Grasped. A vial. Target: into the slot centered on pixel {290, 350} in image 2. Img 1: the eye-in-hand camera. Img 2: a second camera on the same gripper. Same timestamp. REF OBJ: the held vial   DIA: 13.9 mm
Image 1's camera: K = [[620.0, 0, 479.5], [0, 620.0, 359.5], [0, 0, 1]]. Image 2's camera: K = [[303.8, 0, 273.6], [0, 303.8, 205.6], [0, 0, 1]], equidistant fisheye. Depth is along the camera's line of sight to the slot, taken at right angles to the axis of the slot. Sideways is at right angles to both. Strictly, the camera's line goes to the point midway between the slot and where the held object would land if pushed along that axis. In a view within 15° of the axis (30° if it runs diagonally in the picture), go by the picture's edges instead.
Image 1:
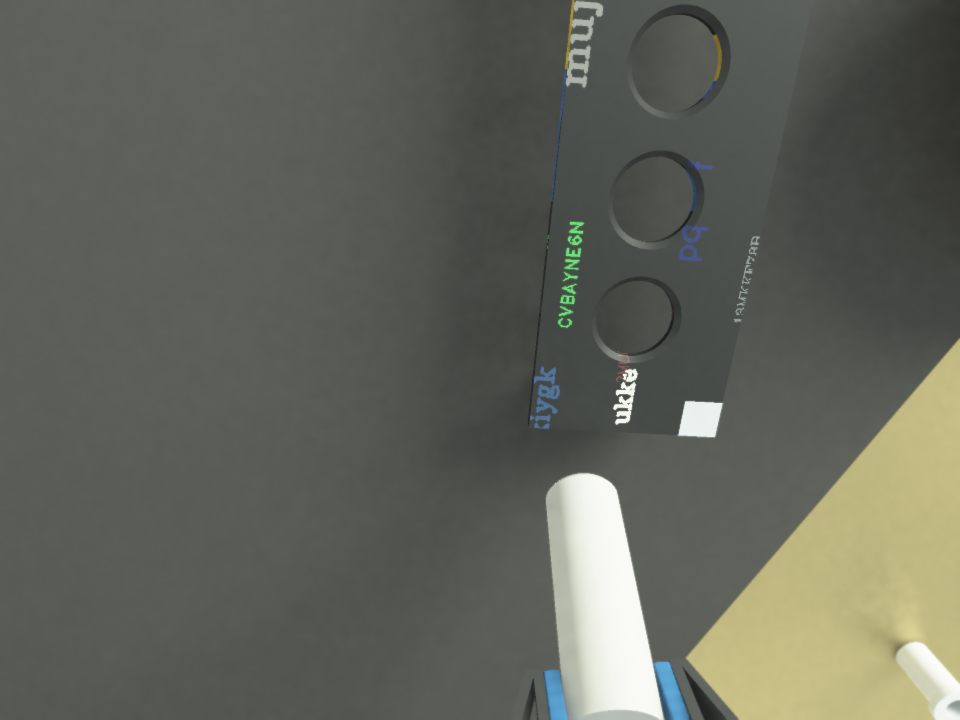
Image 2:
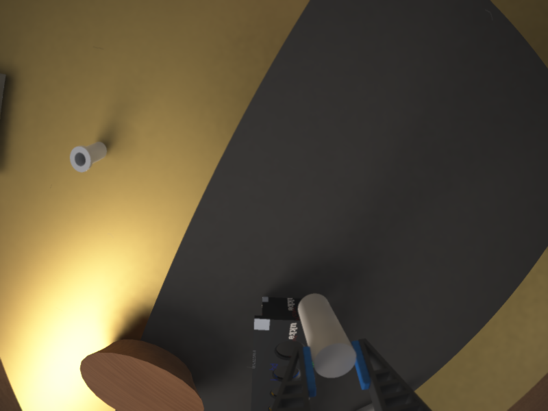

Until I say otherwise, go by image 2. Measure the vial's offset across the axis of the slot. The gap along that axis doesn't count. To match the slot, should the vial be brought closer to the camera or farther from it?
Farther

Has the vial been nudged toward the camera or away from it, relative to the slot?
Toward it

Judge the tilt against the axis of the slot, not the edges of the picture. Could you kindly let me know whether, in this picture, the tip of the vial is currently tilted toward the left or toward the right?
The tip is tilted toward the left.

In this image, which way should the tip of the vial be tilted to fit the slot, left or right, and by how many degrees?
Right, 4 degrees

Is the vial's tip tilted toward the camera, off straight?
No.

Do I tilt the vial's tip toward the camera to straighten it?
Yes.

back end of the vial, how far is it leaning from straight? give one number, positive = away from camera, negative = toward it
-16°

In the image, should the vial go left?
Yes

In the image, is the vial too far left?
No

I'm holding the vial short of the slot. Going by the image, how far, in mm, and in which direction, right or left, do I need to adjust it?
13.3 mm, left
